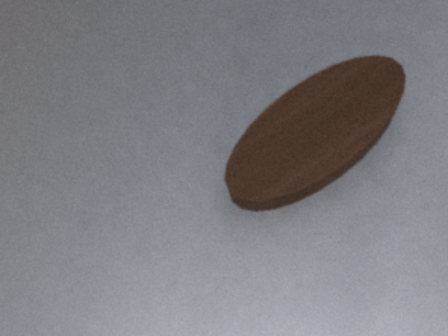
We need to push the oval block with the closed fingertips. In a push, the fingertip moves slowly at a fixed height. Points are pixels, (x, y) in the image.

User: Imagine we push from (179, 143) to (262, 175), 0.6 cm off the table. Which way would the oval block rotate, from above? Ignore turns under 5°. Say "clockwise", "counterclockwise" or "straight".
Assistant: counterclockwise

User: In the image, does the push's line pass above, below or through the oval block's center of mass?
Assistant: Below it

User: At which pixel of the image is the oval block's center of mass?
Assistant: (314, 135)

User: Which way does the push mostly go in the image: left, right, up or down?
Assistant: right
